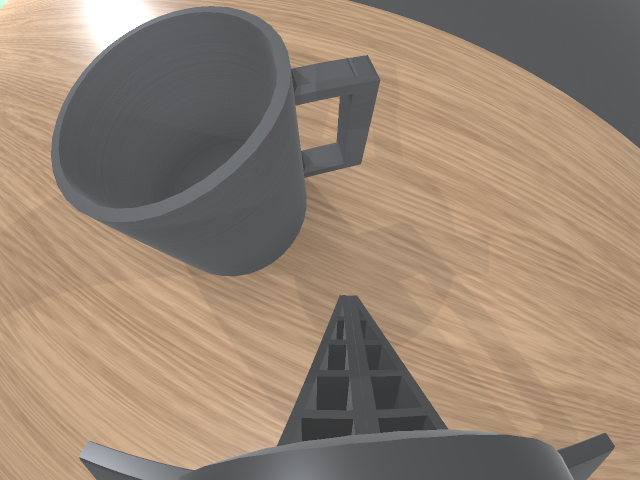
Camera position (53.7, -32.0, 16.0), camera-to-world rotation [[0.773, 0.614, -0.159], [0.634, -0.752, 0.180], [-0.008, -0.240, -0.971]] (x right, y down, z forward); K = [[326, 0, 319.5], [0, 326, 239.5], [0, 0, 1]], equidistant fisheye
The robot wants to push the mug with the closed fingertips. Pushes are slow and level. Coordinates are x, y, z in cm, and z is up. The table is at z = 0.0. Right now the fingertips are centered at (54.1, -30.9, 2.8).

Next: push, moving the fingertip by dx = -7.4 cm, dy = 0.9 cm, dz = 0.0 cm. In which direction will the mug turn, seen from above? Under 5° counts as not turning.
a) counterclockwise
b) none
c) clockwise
b

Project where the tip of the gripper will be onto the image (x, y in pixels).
(232, 181)

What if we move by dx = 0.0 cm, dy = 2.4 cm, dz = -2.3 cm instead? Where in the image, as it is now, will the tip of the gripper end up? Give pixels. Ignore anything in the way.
(374, 267)

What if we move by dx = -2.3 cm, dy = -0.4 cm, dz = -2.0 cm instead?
(301, 280)

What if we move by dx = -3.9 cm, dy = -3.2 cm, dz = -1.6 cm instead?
(235, 303)
